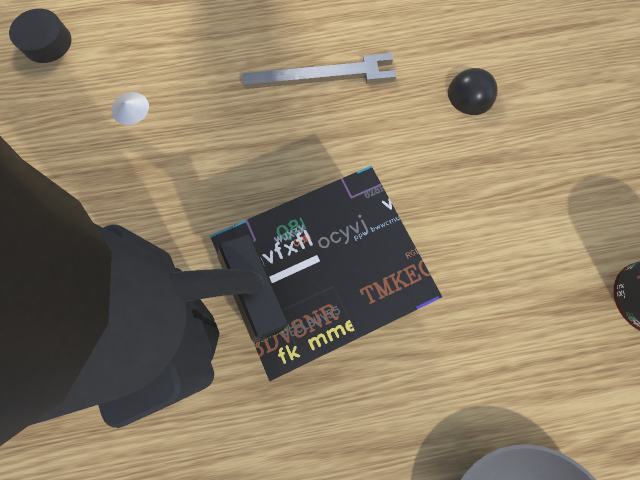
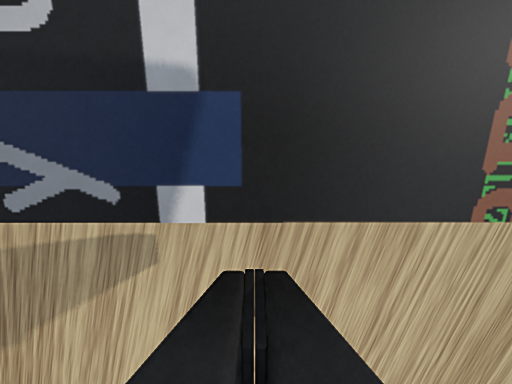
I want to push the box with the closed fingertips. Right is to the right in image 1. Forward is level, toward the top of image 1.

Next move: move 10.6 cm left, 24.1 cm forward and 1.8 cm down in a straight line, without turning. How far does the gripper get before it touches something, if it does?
All the way
